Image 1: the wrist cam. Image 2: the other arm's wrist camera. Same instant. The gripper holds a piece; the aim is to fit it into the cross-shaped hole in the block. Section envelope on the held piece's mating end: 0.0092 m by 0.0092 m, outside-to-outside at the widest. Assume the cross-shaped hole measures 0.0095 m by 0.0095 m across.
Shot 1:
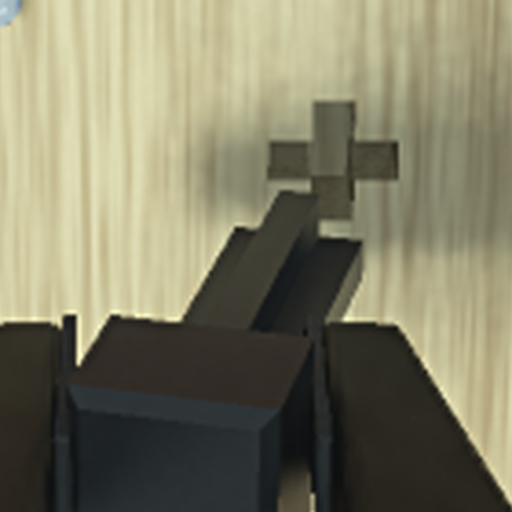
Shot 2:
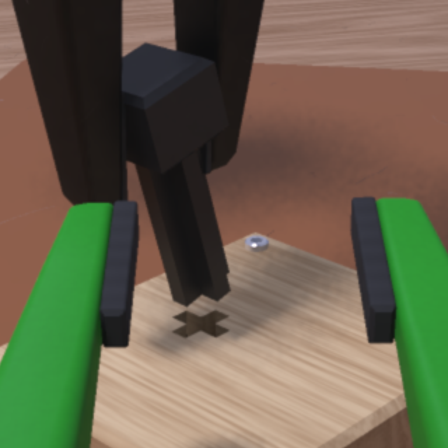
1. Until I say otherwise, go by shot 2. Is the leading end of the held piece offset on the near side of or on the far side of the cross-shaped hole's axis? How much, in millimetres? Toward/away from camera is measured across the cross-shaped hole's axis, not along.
4.3 mm to the near side

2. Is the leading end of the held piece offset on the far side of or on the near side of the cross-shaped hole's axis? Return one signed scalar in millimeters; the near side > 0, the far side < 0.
4.3

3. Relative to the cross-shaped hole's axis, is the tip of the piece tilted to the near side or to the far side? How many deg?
10.4° to the far side

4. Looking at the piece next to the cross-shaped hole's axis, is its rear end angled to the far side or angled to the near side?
Near side

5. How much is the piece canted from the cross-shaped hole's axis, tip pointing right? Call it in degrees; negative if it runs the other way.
10.7

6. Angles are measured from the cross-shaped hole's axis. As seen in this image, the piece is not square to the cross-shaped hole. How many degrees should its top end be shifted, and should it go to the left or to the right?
10.7 degrees, to the right

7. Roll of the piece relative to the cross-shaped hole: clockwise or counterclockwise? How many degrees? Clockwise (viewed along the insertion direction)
0.0°
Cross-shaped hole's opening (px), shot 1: (333, 160)
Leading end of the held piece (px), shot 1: (298, 251)
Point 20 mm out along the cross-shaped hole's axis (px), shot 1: (350, 279)
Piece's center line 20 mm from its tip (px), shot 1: (232, 378)
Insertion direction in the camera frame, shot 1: [0.00, -0.33, 0.95]
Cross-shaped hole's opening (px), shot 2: (200, 323)
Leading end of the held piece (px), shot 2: (201, 286)
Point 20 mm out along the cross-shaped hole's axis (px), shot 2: (197, 202)
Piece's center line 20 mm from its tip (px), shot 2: (171, 173)
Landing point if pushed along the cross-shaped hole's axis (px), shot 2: (202, 337)
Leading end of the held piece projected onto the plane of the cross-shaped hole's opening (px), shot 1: (293, 202)

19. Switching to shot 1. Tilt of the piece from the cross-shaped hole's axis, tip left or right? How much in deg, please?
14.7° right

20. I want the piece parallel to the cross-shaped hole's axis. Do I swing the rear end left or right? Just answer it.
Right

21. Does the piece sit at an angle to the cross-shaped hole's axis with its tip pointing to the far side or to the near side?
Far side
